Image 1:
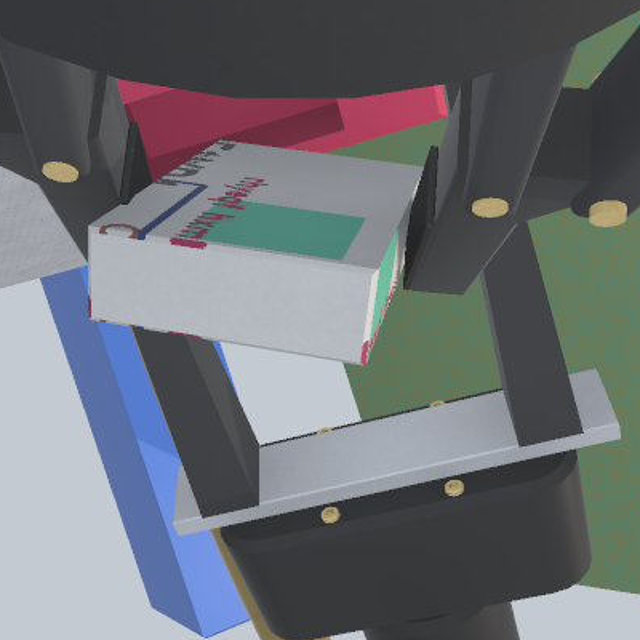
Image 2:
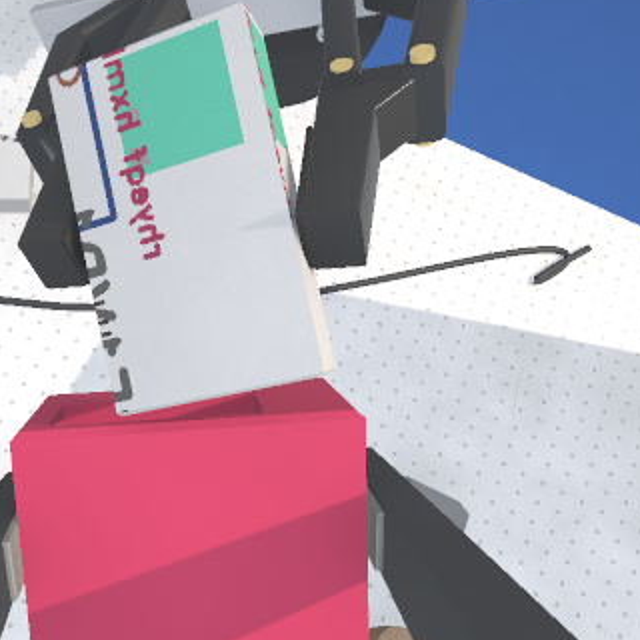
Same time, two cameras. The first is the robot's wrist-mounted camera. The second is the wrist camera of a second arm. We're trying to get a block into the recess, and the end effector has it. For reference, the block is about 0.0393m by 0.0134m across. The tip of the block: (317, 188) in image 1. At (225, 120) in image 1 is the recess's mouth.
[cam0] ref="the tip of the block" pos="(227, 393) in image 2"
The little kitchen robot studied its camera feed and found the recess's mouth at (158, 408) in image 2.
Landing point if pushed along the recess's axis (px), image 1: (317, 176)
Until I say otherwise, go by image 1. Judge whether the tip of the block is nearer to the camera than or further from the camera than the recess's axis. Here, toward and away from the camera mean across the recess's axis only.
Further
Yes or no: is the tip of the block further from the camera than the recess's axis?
Yes
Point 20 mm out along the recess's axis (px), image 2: (151, 313)
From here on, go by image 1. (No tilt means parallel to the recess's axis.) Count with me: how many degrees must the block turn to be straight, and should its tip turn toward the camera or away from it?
8 degrees, toward the camera.
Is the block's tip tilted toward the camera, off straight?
No.
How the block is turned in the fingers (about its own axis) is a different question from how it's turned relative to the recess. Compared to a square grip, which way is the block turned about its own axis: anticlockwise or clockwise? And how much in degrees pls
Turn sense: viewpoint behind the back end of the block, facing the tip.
Clockwise, 1°
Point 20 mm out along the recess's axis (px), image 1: (217, 157)
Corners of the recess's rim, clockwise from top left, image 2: (62, 405), (254, 392), (264, 412), (47, 426)
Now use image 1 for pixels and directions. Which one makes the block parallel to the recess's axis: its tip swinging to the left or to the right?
Left
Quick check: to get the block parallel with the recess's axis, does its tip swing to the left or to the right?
Left
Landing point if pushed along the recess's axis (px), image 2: (229, 425)
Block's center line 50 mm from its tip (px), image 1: (254, 263)
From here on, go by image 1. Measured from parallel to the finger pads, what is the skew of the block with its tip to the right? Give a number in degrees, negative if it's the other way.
10
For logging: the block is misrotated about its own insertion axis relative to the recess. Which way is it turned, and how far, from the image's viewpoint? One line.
clockwise 21 degrees
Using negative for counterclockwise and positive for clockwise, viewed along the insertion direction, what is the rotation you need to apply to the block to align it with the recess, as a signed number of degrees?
-21°
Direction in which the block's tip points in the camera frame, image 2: [0.21, 0.98, -0.04]
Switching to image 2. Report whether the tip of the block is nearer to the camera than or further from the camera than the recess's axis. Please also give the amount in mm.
Nearer, 15.7 mm
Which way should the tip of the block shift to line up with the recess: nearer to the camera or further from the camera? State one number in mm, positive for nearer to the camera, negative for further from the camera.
-15.7
